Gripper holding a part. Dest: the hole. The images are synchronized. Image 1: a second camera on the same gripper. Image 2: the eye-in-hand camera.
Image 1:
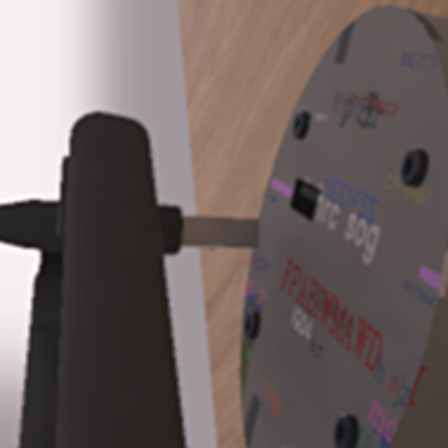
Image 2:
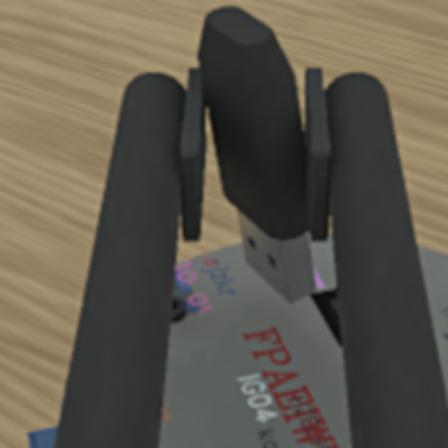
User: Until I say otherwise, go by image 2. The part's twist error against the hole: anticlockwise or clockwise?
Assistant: The twist error is anticlockwise.
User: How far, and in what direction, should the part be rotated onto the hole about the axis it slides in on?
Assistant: 13 degrees clockwise
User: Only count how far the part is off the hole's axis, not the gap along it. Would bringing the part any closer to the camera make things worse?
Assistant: No
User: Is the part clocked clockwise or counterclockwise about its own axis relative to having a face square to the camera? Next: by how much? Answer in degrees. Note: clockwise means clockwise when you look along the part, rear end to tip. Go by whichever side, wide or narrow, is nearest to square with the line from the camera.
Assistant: counterclockwise, 26°
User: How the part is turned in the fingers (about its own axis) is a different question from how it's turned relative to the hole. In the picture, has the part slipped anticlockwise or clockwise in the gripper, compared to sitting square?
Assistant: anticlockwise
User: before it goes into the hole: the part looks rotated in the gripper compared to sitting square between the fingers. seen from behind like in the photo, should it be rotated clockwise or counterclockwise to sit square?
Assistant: clockwise
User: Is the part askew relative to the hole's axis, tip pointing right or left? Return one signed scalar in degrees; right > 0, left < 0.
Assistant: 9
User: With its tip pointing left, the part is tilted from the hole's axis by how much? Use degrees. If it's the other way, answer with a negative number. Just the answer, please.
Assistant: -9
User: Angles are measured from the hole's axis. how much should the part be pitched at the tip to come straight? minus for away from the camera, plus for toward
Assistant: +3°
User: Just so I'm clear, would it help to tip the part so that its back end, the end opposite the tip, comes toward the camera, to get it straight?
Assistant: No
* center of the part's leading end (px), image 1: (249, 234)
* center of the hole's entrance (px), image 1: (304, 198)
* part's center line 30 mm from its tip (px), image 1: (57, 226)
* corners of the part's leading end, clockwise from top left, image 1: (241, 221), (260, 218), (259, 248), (240, 249)
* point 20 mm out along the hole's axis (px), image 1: (177, 172)
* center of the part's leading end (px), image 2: (280, 277)
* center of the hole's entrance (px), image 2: (340, 316)
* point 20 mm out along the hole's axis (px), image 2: (346, 197)
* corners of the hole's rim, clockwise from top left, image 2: (308, 293), (340, 287), (374, 341), (340, 348)
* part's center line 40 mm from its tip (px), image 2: (238, 27)
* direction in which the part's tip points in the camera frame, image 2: [0.14, 0.86, 0.48]
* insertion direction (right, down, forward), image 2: [-0.01, 0.89, 0.45]
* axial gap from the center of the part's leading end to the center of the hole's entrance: 6 mm
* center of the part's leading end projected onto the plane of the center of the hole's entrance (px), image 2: (280, 310)
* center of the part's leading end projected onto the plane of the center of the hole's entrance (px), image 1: (285, 241)
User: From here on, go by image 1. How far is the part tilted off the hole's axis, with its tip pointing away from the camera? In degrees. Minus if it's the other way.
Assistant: -2
